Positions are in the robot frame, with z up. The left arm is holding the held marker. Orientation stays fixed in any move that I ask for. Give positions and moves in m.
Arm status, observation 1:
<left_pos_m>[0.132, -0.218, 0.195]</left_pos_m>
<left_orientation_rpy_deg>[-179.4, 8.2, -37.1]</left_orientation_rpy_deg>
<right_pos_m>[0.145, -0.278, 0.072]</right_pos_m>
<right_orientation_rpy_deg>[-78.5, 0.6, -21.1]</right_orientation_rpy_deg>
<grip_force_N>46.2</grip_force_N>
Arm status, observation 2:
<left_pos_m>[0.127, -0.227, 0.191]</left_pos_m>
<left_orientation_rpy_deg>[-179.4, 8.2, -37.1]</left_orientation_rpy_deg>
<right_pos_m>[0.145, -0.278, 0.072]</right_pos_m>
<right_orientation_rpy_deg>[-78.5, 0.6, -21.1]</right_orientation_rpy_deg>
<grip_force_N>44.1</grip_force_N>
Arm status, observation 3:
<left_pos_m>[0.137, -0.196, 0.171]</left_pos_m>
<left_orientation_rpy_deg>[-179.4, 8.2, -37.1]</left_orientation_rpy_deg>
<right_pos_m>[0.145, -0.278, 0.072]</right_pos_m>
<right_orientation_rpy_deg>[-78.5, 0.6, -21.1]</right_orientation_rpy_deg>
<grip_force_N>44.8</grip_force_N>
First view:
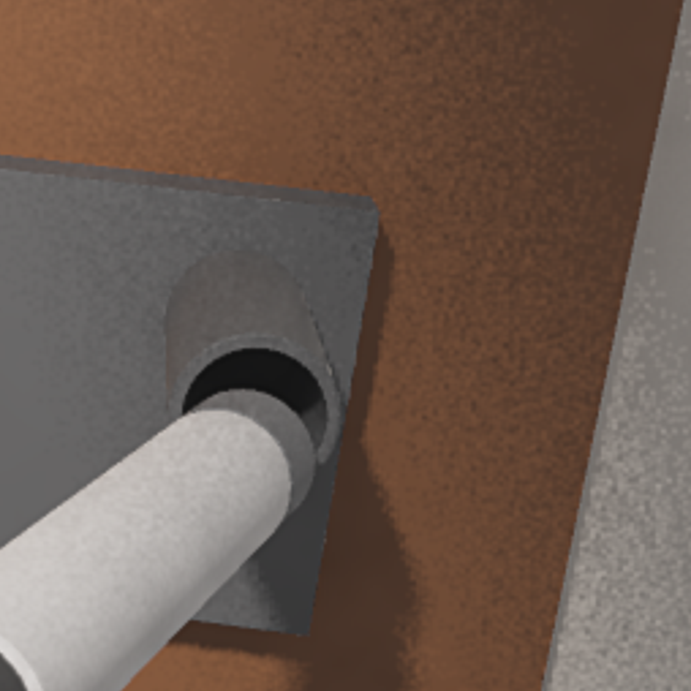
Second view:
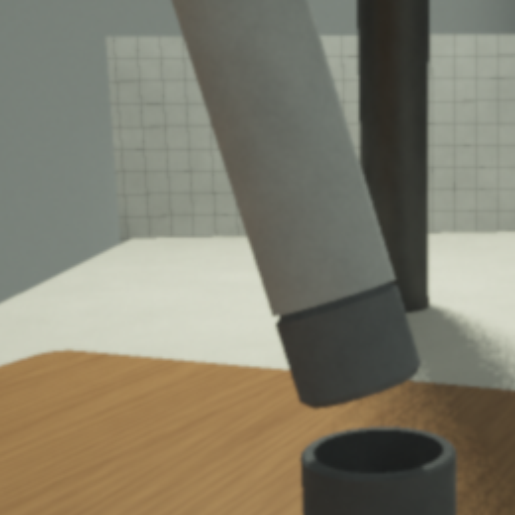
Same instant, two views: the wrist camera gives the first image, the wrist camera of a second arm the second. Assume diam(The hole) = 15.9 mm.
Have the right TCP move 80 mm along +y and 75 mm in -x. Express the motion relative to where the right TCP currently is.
[-0.075, 0.080, 0.000]
